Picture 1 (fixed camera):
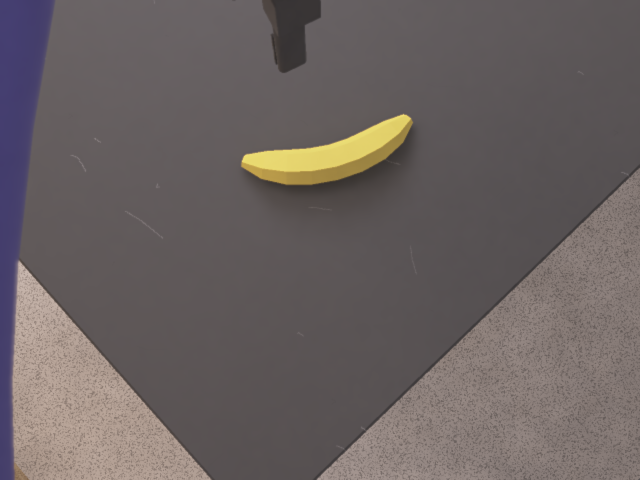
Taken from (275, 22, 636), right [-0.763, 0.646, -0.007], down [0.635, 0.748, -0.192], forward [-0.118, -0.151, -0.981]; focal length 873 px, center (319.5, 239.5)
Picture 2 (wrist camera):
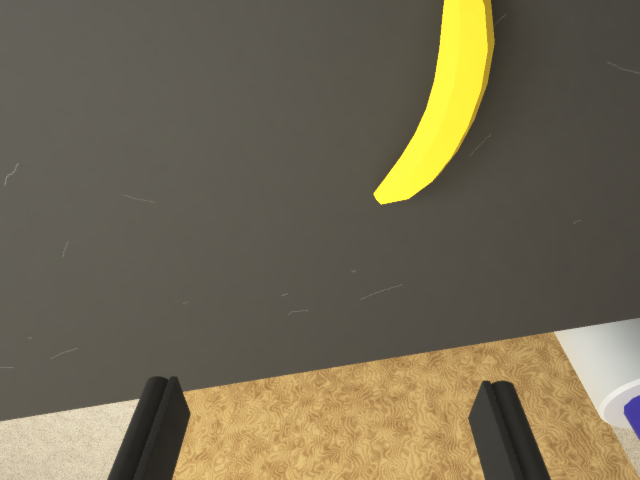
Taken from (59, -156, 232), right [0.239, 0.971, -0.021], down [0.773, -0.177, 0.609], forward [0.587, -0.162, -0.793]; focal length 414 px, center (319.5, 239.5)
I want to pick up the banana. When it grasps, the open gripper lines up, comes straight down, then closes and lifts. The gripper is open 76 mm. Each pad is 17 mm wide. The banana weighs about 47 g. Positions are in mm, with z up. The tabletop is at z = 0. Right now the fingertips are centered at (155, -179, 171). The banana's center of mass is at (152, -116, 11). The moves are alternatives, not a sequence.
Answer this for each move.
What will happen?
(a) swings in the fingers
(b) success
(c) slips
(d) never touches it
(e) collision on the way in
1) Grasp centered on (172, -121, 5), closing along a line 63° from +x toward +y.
b
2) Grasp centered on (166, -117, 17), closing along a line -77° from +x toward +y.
c
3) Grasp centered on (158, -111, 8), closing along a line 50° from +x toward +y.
b
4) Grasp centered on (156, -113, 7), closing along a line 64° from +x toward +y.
b
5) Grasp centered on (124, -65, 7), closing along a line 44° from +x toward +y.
e
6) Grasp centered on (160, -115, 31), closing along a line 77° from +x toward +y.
d
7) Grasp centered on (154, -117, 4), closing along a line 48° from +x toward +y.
b
